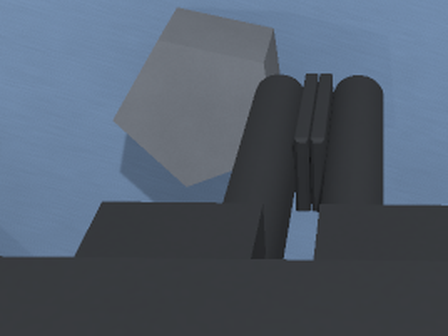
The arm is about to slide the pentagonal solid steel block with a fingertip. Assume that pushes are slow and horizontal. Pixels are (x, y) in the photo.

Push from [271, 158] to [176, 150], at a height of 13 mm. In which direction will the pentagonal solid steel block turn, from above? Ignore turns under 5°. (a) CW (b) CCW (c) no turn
a
